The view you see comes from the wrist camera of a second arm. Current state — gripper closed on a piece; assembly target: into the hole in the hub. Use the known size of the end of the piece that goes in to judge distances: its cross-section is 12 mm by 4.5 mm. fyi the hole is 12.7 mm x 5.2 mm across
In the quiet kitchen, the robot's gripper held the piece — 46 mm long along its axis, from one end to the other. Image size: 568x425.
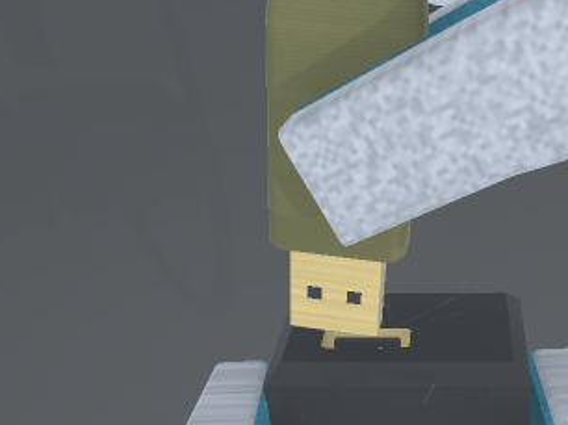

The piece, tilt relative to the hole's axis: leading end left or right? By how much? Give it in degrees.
6.3° left
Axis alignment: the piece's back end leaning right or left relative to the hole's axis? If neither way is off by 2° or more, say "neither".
right
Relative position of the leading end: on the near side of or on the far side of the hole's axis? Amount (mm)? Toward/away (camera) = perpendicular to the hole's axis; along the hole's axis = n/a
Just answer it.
4 mm to the near side
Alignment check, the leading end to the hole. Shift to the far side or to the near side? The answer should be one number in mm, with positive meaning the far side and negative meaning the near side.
4
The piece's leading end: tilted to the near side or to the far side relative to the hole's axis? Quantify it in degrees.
1.0° to the far side
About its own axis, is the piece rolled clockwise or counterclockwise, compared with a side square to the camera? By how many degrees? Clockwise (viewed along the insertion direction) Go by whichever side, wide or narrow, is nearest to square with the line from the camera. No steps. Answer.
10.8° clockwise
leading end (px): [336, 323]
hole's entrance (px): [366, 337]
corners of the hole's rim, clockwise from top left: [325, 328], [411, 328], [409, 347], [320, 347]
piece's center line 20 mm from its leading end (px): [341, 185]
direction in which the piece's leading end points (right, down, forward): [-0.05, 0.83, 0.56]
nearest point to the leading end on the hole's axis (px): [364, 308]
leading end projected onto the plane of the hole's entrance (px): [339, 353]
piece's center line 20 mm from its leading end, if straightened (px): [323, 184]
